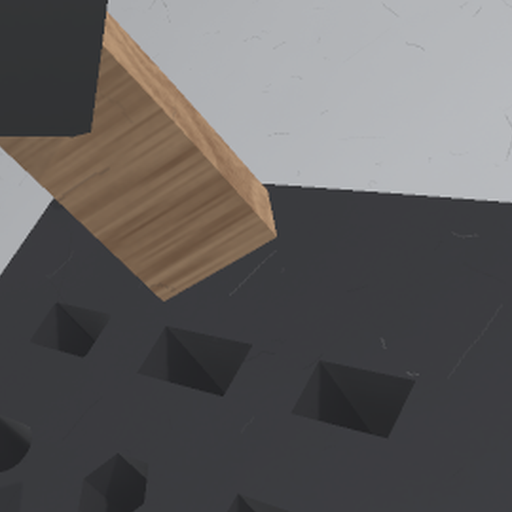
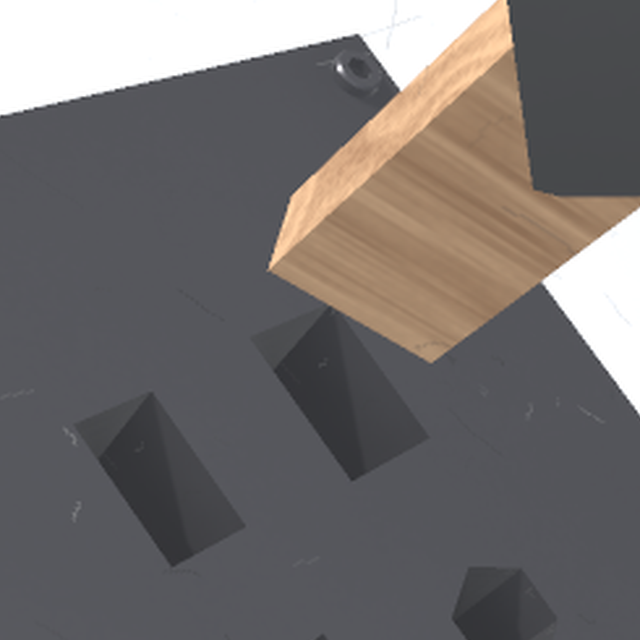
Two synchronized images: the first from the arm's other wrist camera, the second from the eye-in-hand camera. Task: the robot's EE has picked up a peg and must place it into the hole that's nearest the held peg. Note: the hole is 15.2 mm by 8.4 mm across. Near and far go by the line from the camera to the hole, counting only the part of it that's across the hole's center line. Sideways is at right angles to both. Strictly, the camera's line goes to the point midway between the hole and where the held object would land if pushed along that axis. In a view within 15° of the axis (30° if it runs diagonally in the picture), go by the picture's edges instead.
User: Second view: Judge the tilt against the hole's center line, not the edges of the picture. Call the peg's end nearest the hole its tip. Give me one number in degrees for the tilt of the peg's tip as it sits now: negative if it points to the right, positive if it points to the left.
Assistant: +6°

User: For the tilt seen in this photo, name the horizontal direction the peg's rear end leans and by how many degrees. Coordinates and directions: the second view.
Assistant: Right, 6°

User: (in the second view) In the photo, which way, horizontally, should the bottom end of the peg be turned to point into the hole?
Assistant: Right

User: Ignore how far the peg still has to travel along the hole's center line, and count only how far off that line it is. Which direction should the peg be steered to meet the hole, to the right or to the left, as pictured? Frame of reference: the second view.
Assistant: It should be steered to the left.

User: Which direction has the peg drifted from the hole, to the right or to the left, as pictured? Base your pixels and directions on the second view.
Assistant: It has drifted to the right.

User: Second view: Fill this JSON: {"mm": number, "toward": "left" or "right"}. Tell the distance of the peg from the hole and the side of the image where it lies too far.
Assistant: {"mm": 1.8, "toward": "right"}

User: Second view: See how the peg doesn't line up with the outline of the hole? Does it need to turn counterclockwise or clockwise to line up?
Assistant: clockwise

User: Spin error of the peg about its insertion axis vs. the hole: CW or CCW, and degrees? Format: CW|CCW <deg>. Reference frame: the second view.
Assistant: CCW 39

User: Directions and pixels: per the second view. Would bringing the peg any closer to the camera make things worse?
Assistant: No

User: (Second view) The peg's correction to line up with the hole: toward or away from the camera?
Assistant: Toward

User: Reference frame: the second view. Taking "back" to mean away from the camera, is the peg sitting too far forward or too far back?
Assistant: too far back
